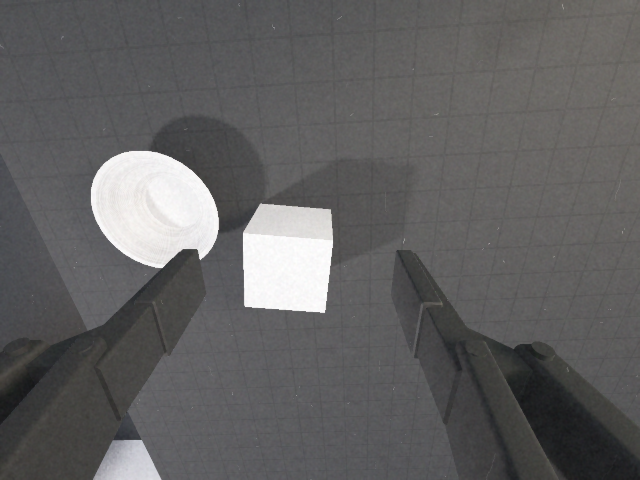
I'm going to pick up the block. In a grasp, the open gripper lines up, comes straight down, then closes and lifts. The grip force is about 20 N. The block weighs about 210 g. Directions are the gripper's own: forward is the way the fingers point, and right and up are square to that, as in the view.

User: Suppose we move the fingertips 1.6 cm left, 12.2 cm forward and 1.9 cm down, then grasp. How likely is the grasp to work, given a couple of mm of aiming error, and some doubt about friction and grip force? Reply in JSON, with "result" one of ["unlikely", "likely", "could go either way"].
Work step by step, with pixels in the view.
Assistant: Open fingertips: [241, 212] and [338, 213]
Their height above the table: 2.1 cm
Way in: clear.
The fingers overlap it by 4.2 cm from their tips.
Width at the pads: 6.1 cm
Once gripped, the pads press on it head-on.
Weight: about 210 g
Center of mass: [290, 254], 2.9 cm horizontally from the middle of where it's gripped
The pads can hold that.
Answer: {"result": "likely"}
